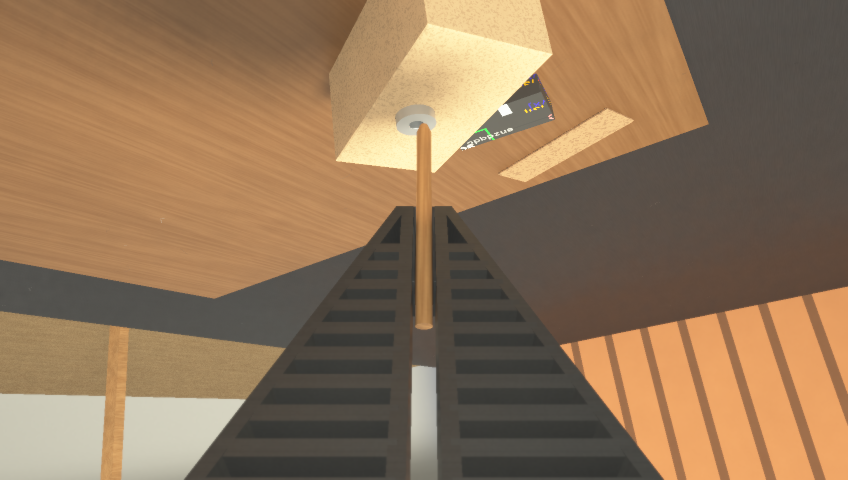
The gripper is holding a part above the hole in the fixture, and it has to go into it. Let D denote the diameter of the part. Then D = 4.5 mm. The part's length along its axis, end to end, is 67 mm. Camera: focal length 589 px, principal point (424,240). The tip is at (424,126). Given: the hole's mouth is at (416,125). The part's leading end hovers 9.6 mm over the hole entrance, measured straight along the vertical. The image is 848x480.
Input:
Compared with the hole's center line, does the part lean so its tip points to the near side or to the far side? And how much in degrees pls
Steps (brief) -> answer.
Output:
If it were straight, the part would be seen about 59° from end-on
It's seen about 50° from end-on
Its back end leans 59 - 50 = 9° to the near side, so its tip points to the far side
So: 9° to the far side
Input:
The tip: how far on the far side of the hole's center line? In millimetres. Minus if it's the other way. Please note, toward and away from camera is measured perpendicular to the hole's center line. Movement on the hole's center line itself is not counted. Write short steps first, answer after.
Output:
Tip at (424,126), hole at (416,125)
Gap along the axis ≈ 9.6 mm
Pushed straight in, it lands at (420,99)
Its miss has a component of 24.2 px to the near side
Scale that way ≈ 1.65 px/mm
Offset = 24.2 / 1.65 = 14.7 mm
So: -14.7
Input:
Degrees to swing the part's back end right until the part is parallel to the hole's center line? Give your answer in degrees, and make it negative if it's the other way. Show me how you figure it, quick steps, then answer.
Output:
Tip at (424,126)
50 mm back along its center line: (424,268)
If it were straight, that would be at (445,278)
The difference has a component of 19.7 px left
At about 3.6 px/mm, that's 19.7 / 3.6 = 5.5 mm
Its back end leans asin(5.5 / 50) = 6° that way, so its tip points right
So: +6
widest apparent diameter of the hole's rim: 15 px
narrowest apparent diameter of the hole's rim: 8 px
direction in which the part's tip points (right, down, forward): [0.00, -0.87, 0.49]
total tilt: 12°
